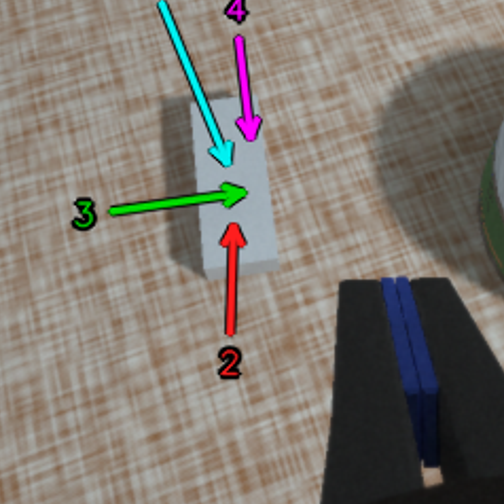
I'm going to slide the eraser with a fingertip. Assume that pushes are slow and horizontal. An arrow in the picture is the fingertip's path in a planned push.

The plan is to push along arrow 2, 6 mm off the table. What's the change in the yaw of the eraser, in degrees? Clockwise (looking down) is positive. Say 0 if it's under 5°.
0
